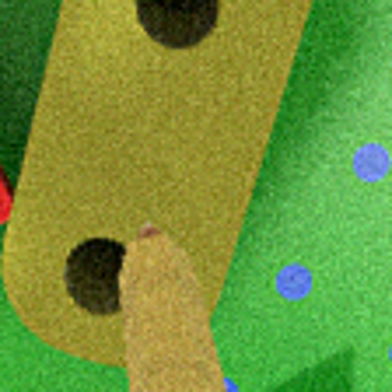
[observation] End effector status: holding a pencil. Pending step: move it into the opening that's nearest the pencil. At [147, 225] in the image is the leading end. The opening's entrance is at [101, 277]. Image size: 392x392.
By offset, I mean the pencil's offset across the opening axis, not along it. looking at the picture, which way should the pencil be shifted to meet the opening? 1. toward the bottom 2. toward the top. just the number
1
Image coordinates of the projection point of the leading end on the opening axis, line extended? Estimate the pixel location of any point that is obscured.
[101, 277]
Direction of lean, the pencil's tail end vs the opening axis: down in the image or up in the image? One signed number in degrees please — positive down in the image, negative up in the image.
1
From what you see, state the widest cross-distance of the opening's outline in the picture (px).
79
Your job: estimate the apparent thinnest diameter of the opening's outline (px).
75
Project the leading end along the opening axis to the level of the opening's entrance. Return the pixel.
[147, 225]
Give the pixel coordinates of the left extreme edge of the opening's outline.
[62, 277]
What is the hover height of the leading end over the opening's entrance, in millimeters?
0.2
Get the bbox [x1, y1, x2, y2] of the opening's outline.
[63, 238, 140, 314]
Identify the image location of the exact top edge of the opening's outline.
[99, 238]
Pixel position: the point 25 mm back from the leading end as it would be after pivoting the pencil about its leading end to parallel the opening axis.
[141, 284]
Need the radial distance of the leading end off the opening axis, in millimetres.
8.1
